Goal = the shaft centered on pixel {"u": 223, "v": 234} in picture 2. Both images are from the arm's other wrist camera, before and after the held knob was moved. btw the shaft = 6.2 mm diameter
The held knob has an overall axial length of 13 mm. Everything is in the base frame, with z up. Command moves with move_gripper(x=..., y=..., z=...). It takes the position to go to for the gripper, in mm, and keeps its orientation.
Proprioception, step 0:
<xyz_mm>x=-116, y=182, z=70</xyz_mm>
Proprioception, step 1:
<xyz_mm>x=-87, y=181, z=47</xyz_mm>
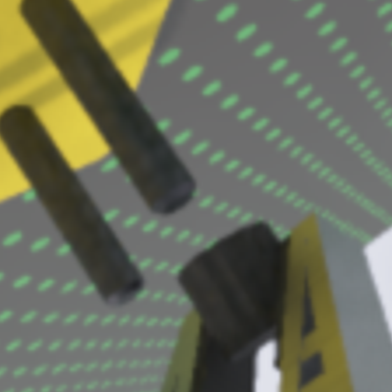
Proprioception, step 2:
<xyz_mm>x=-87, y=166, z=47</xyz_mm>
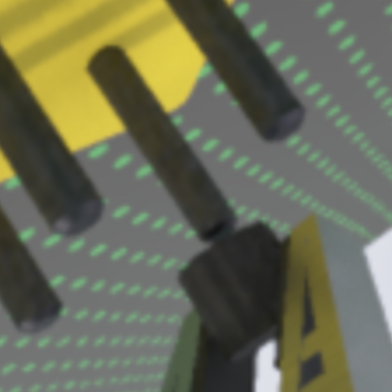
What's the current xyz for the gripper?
x=-87, y=166, z=47
